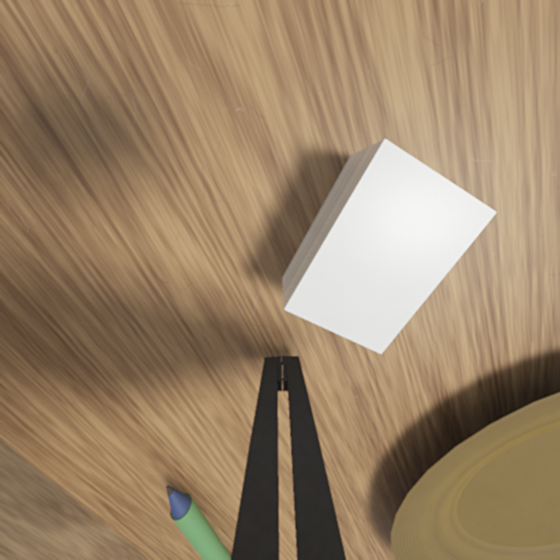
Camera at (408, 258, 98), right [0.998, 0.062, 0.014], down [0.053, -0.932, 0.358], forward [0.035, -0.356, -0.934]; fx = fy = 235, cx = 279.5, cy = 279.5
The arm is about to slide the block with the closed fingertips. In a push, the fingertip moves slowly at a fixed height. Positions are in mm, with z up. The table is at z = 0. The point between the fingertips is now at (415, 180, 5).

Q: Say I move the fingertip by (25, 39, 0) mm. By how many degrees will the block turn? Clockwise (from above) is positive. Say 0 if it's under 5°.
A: -16

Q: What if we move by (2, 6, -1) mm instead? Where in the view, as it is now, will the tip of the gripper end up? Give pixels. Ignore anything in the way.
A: (286, 349)

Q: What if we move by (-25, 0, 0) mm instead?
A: (231, 358)
